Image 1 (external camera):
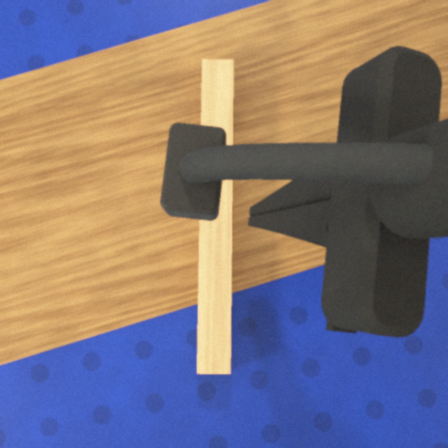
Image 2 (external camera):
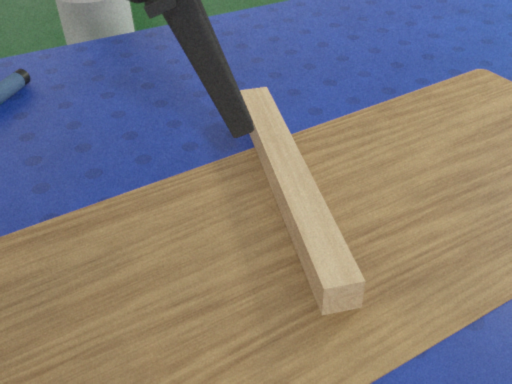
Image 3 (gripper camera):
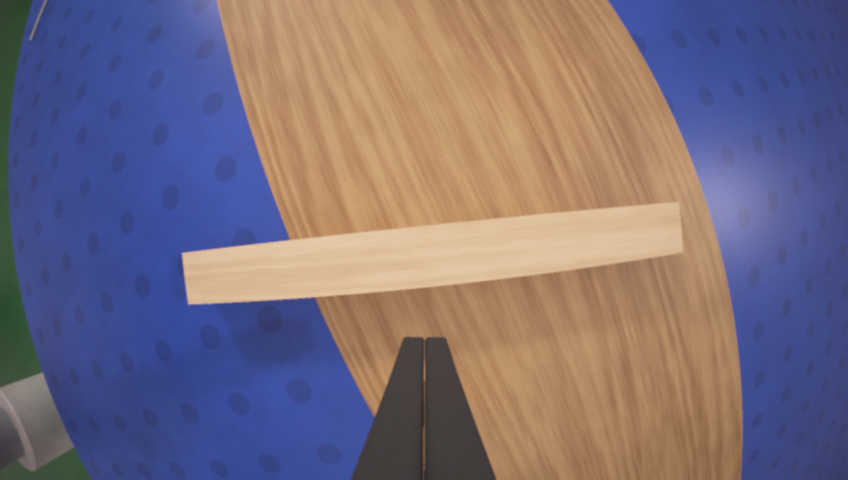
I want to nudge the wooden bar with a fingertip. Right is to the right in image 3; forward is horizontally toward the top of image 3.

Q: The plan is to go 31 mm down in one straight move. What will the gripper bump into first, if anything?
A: Nothing
